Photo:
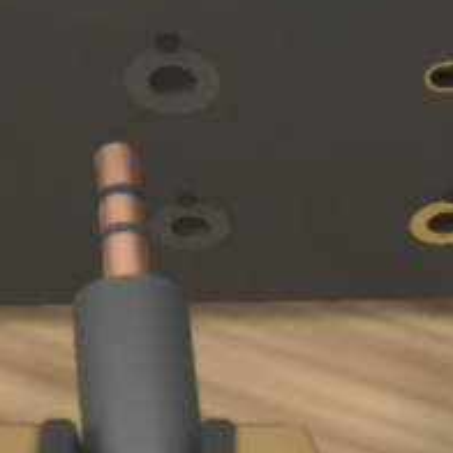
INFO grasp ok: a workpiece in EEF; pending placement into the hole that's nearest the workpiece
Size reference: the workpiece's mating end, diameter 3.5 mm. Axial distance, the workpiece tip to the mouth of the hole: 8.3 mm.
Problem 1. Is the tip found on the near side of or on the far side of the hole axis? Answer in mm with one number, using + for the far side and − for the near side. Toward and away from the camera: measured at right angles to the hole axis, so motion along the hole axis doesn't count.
-1.4
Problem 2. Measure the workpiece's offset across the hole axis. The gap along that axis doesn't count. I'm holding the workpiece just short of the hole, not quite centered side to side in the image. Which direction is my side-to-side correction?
Rightward.
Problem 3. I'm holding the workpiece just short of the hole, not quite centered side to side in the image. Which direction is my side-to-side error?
Leftward.
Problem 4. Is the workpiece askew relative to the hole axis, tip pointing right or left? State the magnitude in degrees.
left, 6°
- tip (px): [116, 152]
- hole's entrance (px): [172, 82]
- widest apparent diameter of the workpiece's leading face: 30 px
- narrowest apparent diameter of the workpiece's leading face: 19 px
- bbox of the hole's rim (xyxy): [148, 65, 196, 98]
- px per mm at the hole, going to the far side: 8.1
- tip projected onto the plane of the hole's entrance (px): [119, 67]
